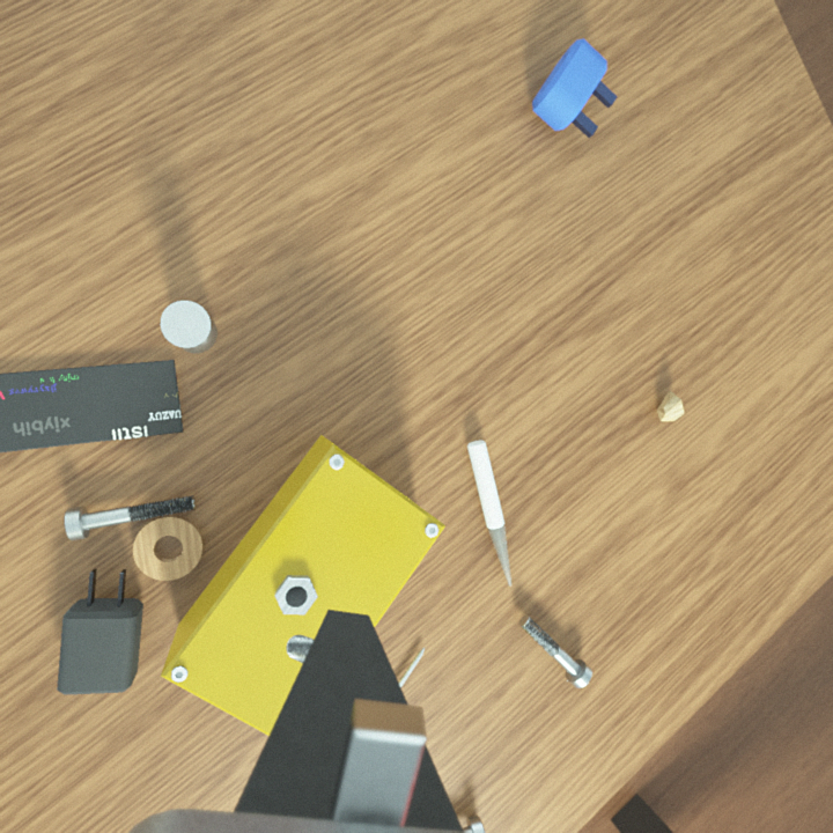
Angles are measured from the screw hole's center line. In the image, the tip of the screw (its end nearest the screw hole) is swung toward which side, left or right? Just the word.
left
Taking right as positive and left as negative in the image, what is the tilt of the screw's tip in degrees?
-15°
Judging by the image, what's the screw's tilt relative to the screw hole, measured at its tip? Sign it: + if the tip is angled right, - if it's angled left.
-15°
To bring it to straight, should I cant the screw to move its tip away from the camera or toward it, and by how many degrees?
Tip toward the camera, 14°
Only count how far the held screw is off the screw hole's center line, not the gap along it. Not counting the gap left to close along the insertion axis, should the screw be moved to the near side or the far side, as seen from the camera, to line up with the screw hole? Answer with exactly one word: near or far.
far
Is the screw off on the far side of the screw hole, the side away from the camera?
No
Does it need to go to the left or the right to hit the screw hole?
right
